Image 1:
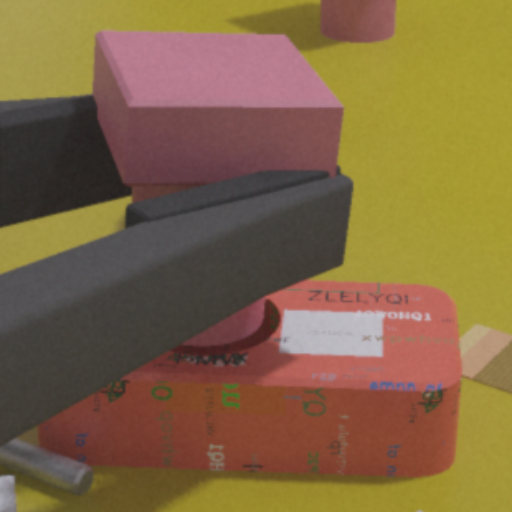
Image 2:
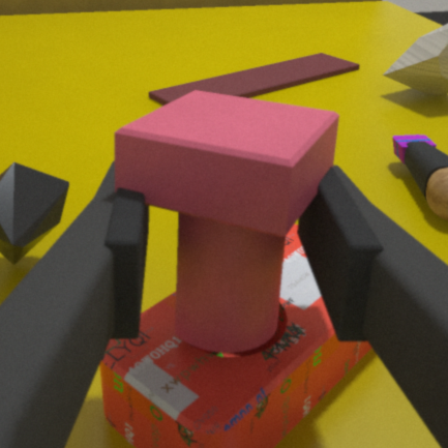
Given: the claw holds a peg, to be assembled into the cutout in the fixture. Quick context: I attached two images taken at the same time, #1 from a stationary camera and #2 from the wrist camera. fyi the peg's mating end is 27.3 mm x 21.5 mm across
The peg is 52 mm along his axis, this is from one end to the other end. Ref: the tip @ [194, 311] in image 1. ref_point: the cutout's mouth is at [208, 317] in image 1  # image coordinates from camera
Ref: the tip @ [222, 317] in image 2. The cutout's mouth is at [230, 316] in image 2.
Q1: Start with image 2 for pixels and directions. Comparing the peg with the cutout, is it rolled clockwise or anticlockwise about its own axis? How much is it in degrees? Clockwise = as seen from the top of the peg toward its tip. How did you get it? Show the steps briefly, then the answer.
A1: Across its tip, its midline runs from [184, 305] to [263, 329]
Matched to the cutout, that would run from [191, 299] to [256, 336]
So it's rolled about 19° anticlockwise
So: anticlockwise, 19°
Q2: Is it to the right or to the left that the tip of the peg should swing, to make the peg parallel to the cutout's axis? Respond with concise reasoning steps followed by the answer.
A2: Tip at [222, 317]
50 mm back along its center line: [234, 126]
If it were straight, that would be at [225, 132]
The difference has a component of 8.7 px to the right
At about 4.57 px/mm, that's 8.7 / 4.57 = 1.9 mm
Its top leans asin(1.9 / 50) = 2° that way, so its tip points to the left
So: right
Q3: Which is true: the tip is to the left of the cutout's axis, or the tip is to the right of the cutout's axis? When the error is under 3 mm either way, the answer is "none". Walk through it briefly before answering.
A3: Tip at [222, 317], cutout at [230, 316]
Gap along the axis ≈ 1.4 mm
Pushed straight in, it lands at [222, 321]
Its miss has a component of 7.5 px to the left
Scale that way ≈ 3.97 px/mm
Offset = 7.5 / 3.97 = 1.9 mm
So: none
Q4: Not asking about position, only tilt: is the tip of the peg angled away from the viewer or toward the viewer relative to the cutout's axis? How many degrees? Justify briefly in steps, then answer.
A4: If it were straight, the peg would be seen about 50° from end-on
It's seen about 55° from end-on
Its top leans 55 - 50 = 5° away from the viewer, so its tip points toward the viewer
So: toward, 5°
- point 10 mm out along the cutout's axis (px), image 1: [207, 273]
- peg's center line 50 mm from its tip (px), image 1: [214, 73]
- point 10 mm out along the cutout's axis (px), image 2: [230, 284]
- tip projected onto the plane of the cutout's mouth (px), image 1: [194, 317]
